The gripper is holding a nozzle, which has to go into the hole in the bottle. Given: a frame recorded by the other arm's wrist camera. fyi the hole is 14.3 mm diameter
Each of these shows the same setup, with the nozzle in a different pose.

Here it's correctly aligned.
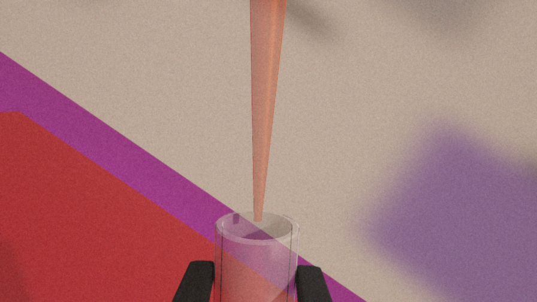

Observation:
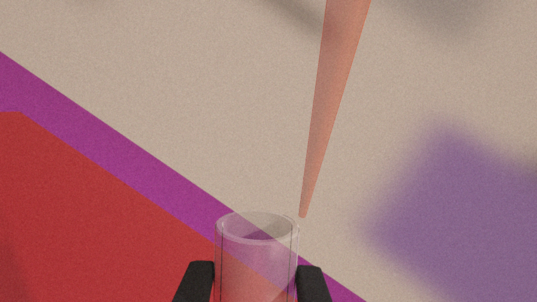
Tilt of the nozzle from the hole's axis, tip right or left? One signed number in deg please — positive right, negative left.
-5
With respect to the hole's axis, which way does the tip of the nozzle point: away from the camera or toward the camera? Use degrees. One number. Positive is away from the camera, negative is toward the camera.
18
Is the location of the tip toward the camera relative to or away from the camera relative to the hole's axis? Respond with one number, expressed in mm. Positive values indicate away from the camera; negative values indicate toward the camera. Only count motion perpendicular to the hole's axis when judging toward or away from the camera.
5.4
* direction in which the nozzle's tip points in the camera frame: [-0.12, 0.85, 0.52]

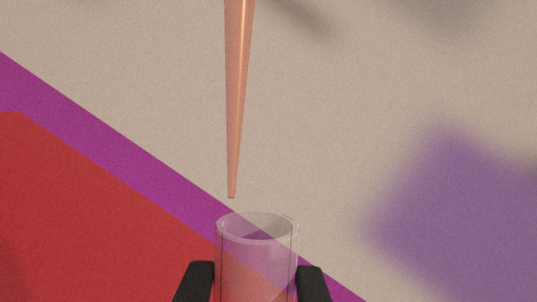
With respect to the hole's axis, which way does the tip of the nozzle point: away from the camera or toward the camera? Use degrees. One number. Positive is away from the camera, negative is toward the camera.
-12
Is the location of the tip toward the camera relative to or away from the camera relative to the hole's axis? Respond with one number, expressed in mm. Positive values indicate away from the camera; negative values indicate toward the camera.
10.9
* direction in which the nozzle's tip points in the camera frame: [-0.04, 1.00, 0.02]
